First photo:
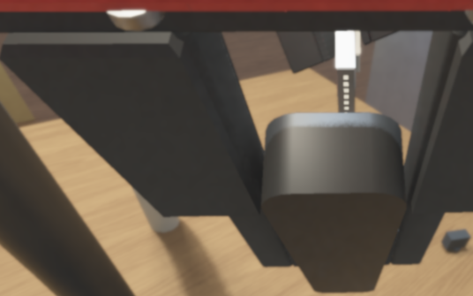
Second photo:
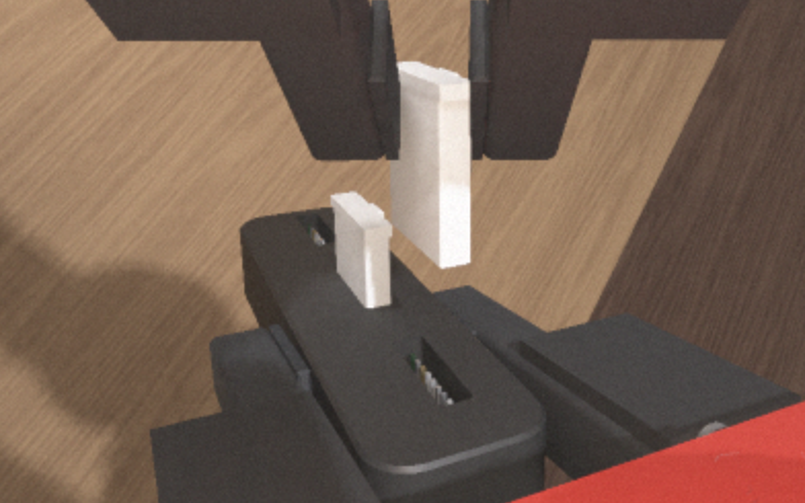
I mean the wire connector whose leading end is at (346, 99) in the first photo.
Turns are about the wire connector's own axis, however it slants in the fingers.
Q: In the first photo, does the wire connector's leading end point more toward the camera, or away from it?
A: Toward
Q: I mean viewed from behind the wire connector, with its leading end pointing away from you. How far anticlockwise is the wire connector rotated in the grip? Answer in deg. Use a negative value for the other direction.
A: 25
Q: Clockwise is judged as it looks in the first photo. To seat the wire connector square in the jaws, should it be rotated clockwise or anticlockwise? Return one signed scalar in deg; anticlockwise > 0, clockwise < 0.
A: 25
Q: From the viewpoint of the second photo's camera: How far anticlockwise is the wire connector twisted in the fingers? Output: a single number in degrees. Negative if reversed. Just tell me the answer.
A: 25
